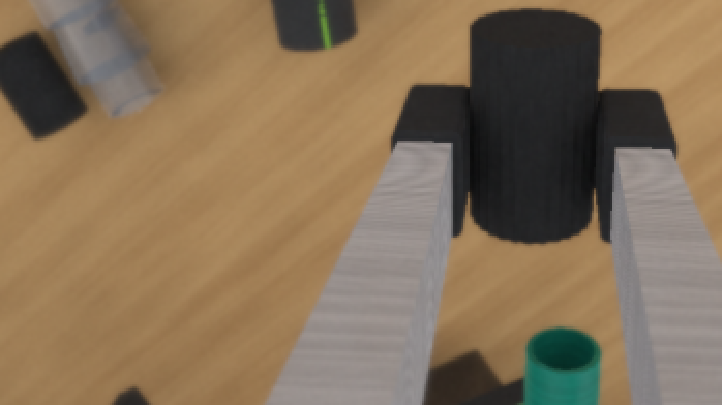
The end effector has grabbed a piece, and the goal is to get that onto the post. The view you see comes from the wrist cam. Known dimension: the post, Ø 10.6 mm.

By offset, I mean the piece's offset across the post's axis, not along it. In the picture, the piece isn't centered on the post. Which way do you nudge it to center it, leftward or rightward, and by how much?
Rightward, 4.9 mm
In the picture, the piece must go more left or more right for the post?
More right
